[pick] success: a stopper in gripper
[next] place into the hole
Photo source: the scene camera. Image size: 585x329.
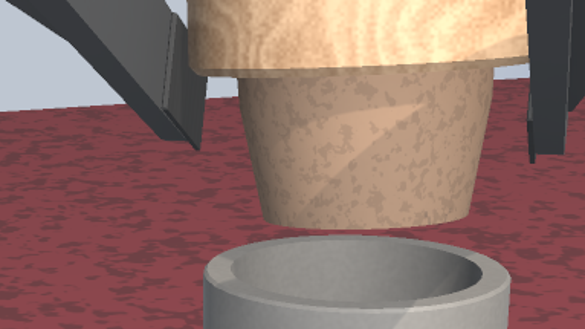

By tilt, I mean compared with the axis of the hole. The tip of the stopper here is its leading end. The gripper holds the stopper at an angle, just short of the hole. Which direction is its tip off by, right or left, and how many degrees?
Right, 3 degrees
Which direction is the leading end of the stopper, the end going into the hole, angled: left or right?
right
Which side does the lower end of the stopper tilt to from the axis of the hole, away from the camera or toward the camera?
toward
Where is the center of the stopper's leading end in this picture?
[364, 215]
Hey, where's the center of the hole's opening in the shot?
[355, 268]
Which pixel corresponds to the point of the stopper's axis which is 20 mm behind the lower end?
[363, 43]
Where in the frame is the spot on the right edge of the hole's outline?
[482, 272]
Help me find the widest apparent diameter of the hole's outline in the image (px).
251 px
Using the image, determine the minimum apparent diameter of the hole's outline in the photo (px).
62 px
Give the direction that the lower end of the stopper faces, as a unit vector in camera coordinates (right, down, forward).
[0.05, 0.97, 0.23]
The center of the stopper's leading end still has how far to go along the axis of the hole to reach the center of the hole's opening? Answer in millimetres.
6.6 mm
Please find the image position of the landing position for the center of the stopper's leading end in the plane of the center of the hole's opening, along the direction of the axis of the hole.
[362, 269]
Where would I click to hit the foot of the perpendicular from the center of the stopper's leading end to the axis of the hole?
[357, 215]
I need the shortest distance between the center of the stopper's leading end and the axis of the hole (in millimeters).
0.9 mm
